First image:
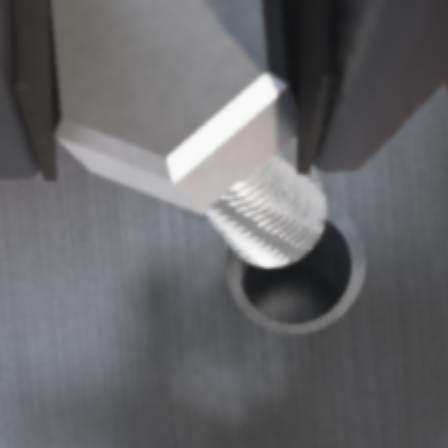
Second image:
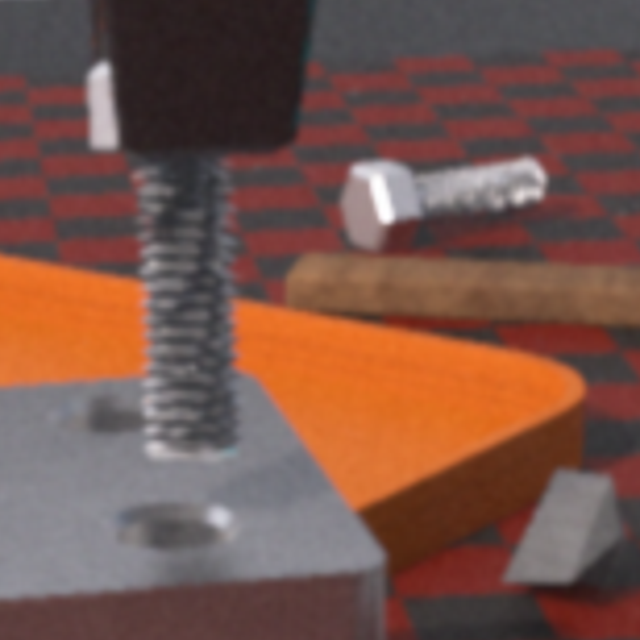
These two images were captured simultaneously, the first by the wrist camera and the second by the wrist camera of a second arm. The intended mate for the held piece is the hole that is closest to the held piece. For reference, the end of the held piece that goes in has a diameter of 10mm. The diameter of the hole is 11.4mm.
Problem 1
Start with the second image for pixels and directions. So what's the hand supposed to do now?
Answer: Swing the held piece's back end 11° nearer to the camera, pivoting on its lower end. Move the held piece 2 mm to the left and 2 mm nearer to the camera. Then slide it straight in.
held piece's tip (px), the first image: (275, 216)
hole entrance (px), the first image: (295, 264)
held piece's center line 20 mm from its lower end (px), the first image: (226, 140)
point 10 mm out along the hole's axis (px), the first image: (296, 233)
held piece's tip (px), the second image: (195, 453)
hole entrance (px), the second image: (171, 525)
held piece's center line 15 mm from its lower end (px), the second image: (189, 303)
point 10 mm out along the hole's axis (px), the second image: (170, 430)
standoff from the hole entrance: 7 mm
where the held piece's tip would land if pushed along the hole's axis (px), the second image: (196, 518)
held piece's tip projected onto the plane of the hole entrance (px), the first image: (276, 238)
